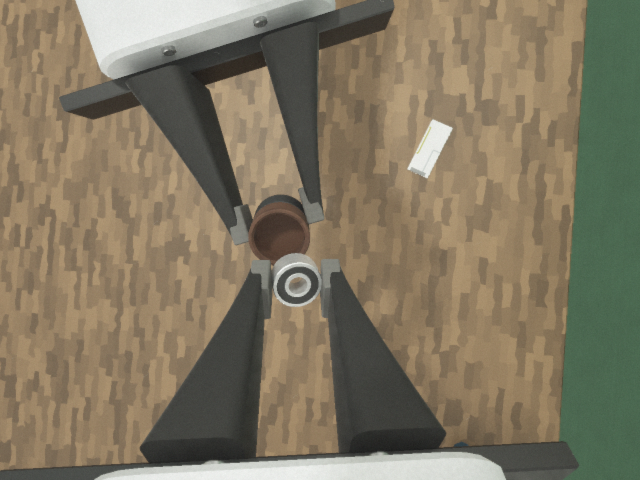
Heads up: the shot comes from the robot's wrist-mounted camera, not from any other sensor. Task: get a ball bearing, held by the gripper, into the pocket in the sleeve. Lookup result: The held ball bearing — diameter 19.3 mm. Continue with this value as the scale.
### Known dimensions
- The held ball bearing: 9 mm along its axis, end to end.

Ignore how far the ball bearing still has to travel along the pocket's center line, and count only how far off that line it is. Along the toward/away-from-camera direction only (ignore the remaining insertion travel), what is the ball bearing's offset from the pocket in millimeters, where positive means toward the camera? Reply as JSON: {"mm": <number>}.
{"mm": -14.5}
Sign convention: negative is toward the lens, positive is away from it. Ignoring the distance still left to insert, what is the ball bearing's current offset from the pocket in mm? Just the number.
14.5
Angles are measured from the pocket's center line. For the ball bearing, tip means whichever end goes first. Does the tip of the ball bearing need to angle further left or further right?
Further right
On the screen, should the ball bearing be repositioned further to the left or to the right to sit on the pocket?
It should be repositioned further to the left.
